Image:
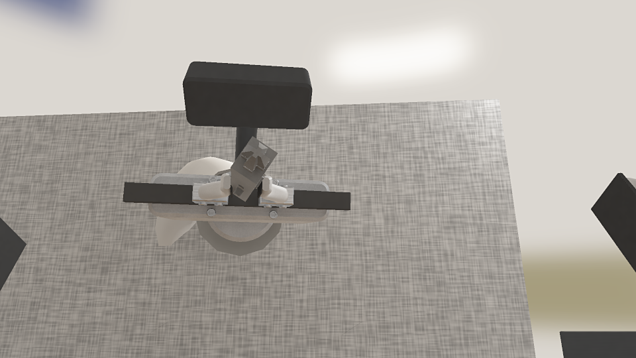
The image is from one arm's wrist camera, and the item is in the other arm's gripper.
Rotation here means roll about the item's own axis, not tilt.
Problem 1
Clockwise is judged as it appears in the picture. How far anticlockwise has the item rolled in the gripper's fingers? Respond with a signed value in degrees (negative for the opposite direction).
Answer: -31.0
